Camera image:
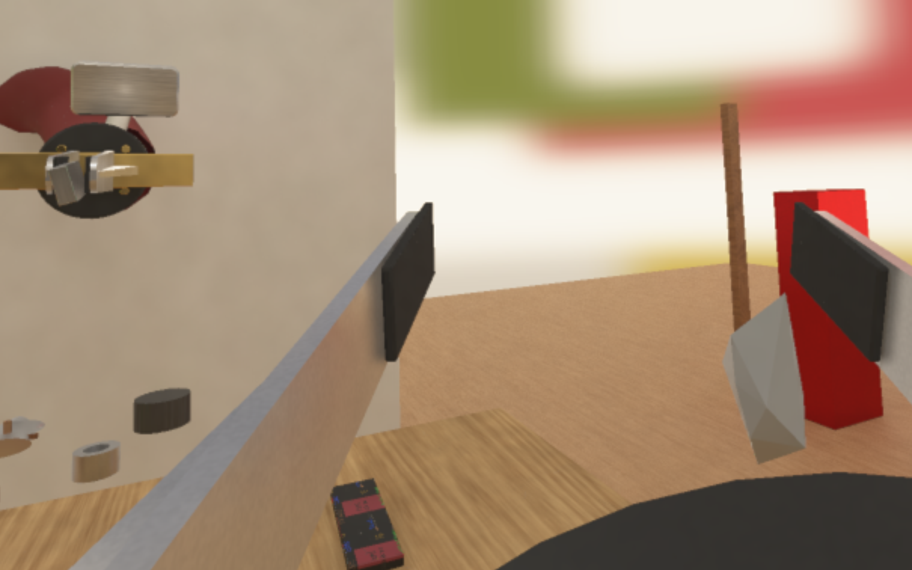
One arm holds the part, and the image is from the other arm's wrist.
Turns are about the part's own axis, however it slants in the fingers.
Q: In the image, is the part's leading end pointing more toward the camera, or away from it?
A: Toward
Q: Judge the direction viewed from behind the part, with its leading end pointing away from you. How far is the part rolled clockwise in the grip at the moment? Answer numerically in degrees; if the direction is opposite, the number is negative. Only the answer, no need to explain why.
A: 16
